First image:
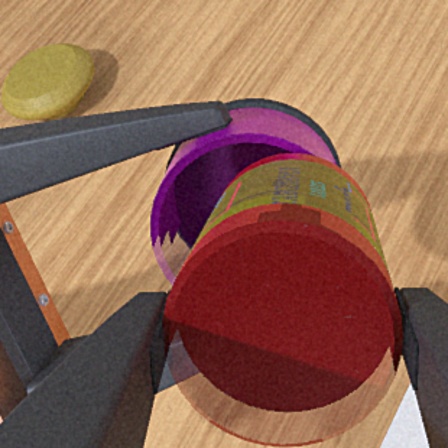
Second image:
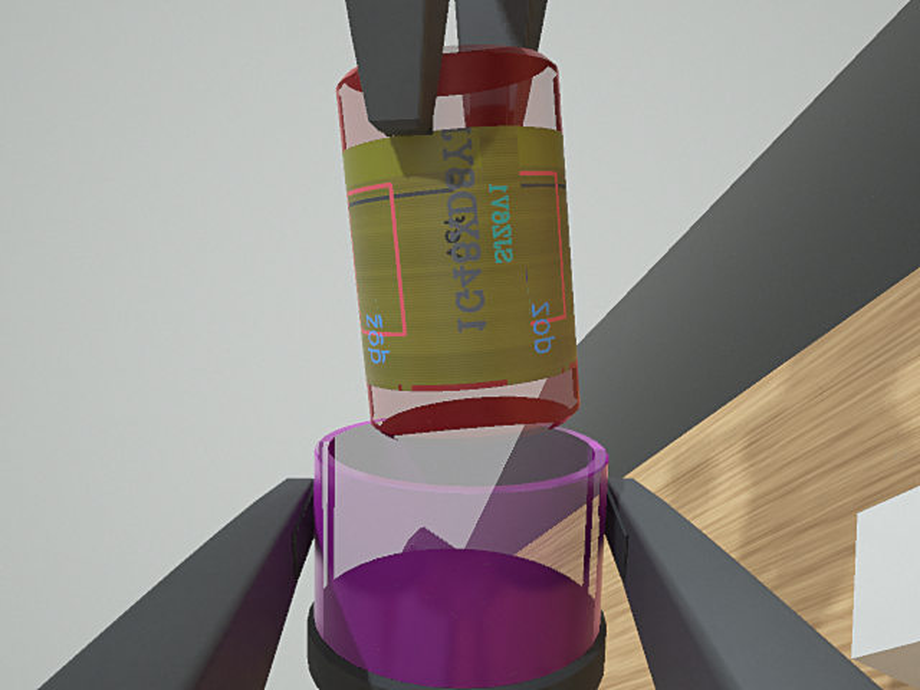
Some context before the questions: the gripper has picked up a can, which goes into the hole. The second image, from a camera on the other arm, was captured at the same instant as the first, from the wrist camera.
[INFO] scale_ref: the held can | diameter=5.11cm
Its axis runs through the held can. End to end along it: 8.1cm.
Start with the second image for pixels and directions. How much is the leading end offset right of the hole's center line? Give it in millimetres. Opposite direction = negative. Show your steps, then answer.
Leading end at (475, 417), hole at (461, 444)
Gap along the axis ≈ 3.4 mm
Pushed straight in, it lands at (475, 430)
Its miss has a component of 13.0 px right
Scale that way ≈ 4.22 px/mm
Offset = 13.0 / 4.22 = 3.1 mm
Answer: 3.1

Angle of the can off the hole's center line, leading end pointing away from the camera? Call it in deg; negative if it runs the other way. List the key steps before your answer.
If it were straight, the can would be seen about 77° from end-on
It's seen about 76° from end-on
Its tail end leans 77 - 76 = 1° closer to the camera, so its leading end points farther from the camera
Answer: 1

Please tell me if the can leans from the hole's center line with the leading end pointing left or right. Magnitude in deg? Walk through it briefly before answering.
Leading end at (475, 417)
50 mm back along its center line: (458, 211)
If it were straight, that would be at (481, 211)
The difference has a component of 23.4 px left
At about 4.22 px/mm, that's 23.4 / 4.22 = 5.5 mm
Its tail end leans asin(5.5 / 50) = 6° that way, so its leading end points right
Answer: 6° right

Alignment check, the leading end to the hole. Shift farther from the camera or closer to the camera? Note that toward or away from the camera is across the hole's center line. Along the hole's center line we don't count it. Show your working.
The second image: leading end at (475, 417), hole at (461, 444)
The first image: leading end at (293, 230), hole at (250, 231)
Let g be the gap along the axis, d the offset away from the second image's camera, and s the offset to the right in the second image
s ≈ 3.1 mm
In the second image it looks 6.8 mm out along the axis: 0.97 g + 0.25 d = 6.8
In the first image it looks 13.8 mm across the axis (right is positive): 0.91 d + 0.42 s = 13.8
Solving: g = 3.5 mm, d = 13.7 mm
Answer: Closer

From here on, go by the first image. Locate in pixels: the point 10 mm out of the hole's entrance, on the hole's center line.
(249, 243)

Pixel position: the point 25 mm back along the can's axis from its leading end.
(290, 255)

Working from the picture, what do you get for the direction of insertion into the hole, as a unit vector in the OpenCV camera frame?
[0.00, -0.26, 0.96]

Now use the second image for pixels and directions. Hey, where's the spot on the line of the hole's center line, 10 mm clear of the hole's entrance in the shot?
(462, 401)

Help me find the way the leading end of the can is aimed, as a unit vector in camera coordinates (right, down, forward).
[0.09, 0.99, 0.14]

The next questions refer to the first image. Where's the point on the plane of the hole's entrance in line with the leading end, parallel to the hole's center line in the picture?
(293, 226)

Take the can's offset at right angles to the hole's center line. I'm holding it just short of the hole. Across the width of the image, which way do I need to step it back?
To the left.

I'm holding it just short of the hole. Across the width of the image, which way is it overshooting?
To the right.

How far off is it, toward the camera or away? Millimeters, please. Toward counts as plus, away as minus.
+2.0 mm

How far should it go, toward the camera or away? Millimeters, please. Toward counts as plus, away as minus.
-2.0 mm

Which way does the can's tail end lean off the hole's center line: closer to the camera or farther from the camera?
Closer

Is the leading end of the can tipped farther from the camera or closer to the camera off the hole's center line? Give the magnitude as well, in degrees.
6° farther
